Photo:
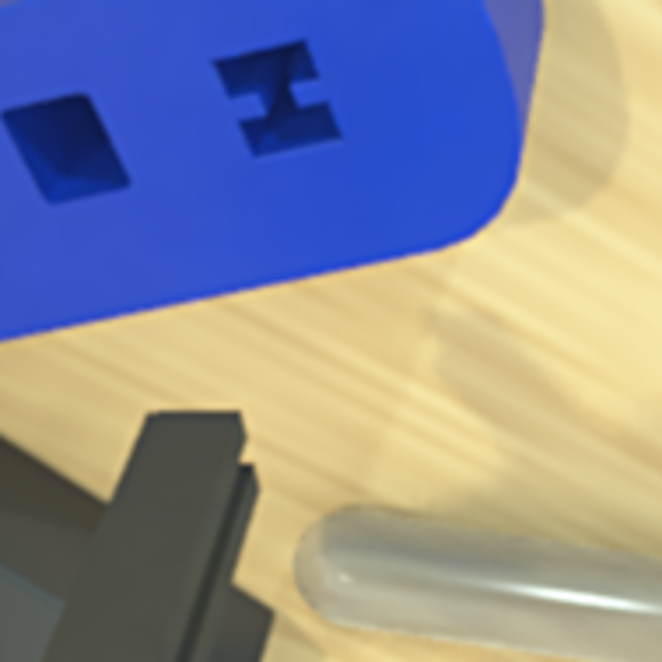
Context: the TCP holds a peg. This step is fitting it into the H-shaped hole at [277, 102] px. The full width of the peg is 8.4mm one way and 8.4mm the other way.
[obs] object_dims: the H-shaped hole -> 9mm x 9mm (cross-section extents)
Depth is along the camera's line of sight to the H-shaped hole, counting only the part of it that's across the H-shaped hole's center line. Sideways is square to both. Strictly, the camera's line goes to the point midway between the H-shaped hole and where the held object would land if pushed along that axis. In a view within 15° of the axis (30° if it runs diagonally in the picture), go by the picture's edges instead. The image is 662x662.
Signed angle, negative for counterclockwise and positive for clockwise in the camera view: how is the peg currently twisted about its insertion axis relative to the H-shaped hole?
12°
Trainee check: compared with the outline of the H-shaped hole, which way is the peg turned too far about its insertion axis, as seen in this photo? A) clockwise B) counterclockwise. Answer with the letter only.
A
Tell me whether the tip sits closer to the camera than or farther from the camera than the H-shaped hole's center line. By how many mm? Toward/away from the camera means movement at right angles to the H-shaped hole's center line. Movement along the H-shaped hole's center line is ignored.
20.9 mm farther
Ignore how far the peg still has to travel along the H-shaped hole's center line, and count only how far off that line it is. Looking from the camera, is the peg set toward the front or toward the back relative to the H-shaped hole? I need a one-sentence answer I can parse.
It is set toward the back.
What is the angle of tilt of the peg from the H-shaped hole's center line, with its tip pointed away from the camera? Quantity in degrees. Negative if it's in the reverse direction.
+1
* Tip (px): x=205, y=451
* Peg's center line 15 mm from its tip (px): x=169, y=550
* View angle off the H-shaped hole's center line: 25 degrees
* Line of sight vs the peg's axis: 36 degrees
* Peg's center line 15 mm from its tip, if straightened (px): x=167, y=551
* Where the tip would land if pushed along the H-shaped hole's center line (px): x=258, y=311
